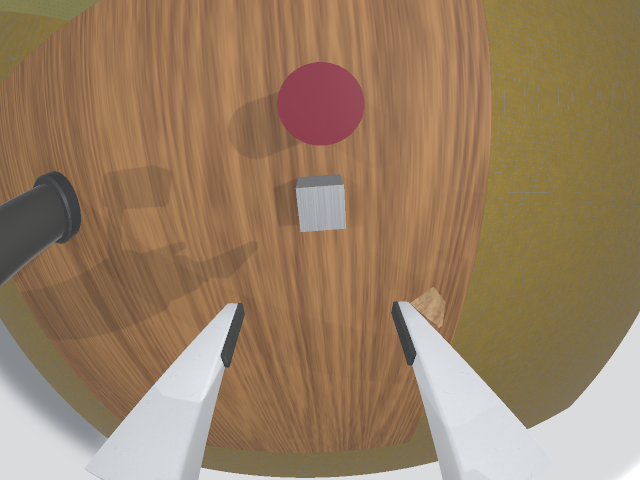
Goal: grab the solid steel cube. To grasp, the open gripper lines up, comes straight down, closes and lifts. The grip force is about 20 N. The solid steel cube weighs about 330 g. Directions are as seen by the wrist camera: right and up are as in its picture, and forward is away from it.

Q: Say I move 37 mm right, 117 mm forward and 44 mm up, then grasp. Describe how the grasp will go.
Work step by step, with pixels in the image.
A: Open fingertips: [326, 220] and [398, 220]
Their height above the table: 17 mm
Way in: a finger hits the solid steel cube at [327, 229].
Answer: A finger hits the solid steel cube on the way in.

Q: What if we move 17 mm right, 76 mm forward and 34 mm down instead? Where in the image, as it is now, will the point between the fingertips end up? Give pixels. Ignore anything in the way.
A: [343, 328]

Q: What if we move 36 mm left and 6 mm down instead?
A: [231, 320]
